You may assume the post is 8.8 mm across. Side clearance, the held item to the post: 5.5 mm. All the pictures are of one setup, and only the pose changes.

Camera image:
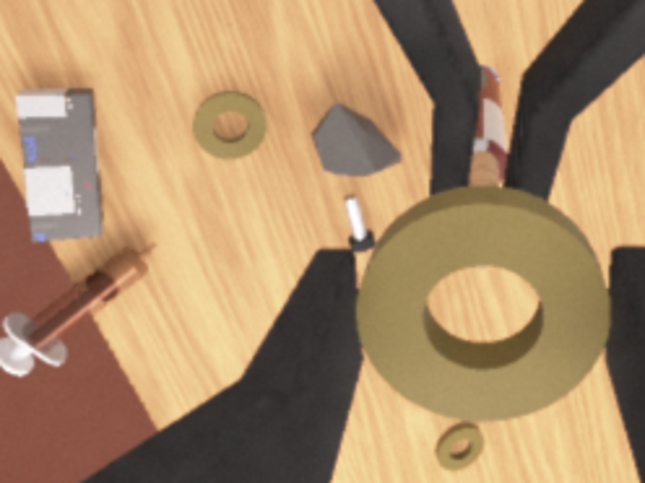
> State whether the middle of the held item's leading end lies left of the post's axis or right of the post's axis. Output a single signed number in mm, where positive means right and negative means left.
0.0

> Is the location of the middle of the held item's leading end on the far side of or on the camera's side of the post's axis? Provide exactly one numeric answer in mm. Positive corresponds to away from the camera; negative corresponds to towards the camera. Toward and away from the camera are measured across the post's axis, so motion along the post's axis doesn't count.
0.0
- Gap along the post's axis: 13.4 mm

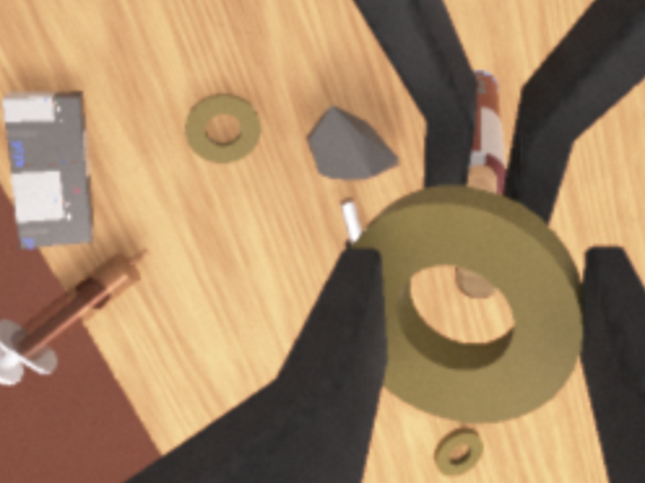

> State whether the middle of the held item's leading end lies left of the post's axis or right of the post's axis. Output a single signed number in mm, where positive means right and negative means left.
-2.5

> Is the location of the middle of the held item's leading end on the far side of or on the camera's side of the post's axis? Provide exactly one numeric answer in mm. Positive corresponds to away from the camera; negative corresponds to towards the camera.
-0.6
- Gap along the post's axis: 4.7 mm

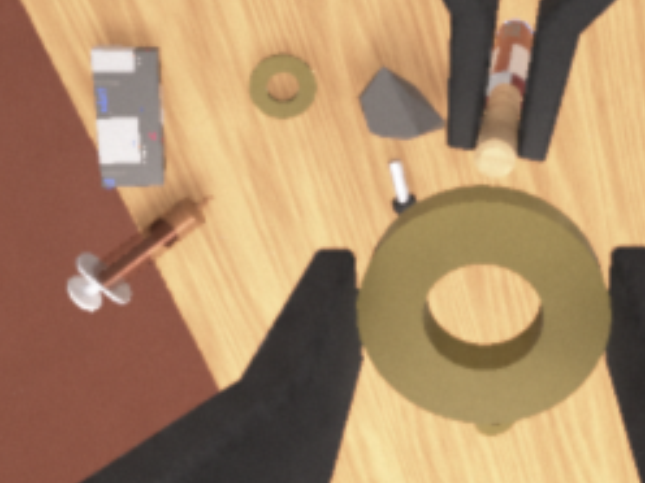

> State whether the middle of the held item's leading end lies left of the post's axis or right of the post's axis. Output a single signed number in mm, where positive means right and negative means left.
2.0

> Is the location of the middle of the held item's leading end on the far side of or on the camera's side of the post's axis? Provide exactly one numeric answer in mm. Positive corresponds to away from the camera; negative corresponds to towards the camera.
13.8
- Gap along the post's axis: 27.5 mm

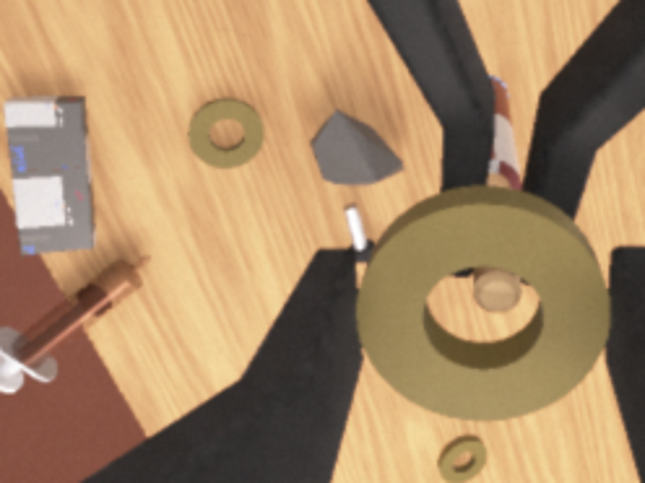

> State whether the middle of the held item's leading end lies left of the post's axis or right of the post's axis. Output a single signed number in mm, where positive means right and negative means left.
-2.6

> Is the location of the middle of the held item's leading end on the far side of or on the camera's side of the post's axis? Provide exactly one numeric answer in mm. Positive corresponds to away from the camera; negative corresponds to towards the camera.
-1.0
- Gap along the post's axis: 0.6 mm

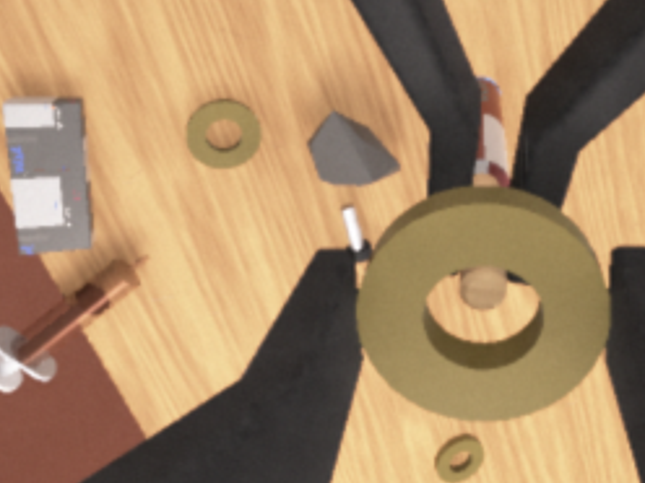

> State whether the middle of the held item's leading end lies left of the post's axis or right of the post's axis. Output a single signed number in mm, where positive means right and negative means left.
0.0

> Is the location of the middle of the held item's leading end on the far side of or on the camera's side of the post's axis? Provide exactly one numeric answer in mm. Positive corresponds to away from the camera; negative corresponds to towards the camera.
-1.9
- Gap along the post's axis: 3.0 mm

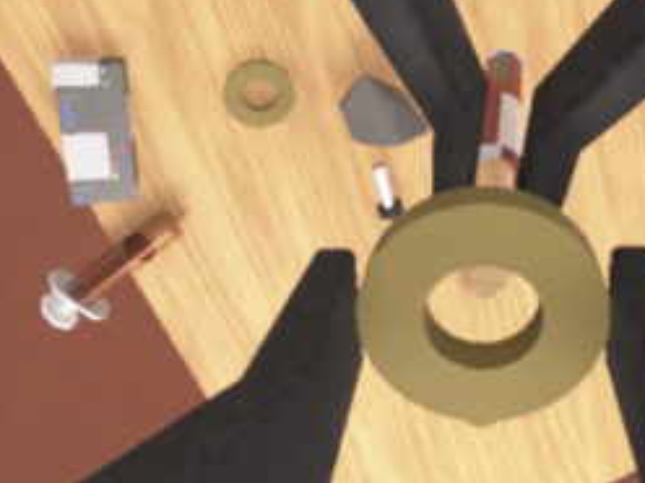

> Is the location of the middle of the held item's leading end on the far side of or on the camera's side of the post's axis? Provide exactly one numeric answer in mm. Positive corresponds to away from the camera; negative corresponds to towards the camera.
-3.2
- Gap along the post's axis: 6.9 mm

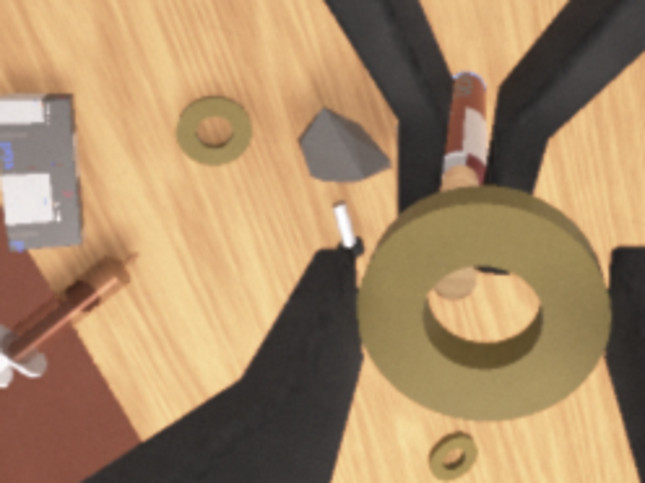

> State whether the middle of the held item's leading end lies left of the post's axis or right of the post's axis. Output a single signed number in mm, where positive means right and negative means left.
5.6
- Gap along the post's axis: 3.3 mm

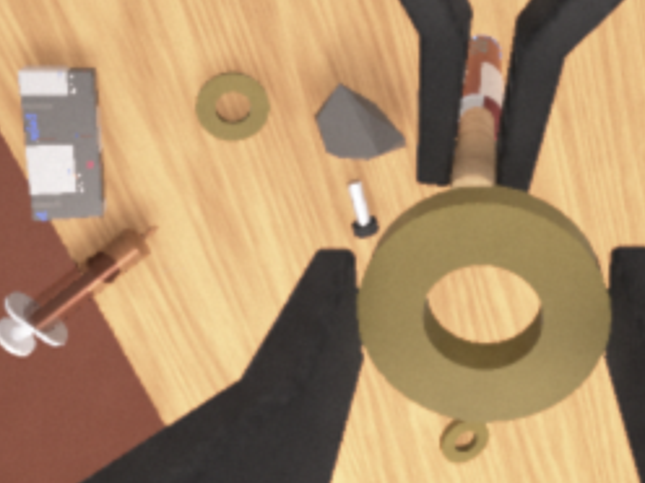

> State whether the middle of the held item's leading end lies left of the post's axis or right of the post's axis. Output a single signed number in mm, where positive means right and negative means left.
3.0

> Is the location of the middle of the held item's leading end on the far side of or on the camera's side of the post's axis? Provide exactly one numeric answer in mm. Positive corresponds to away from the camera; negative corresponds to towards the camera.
12.9
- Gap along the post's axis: 11.1 mm
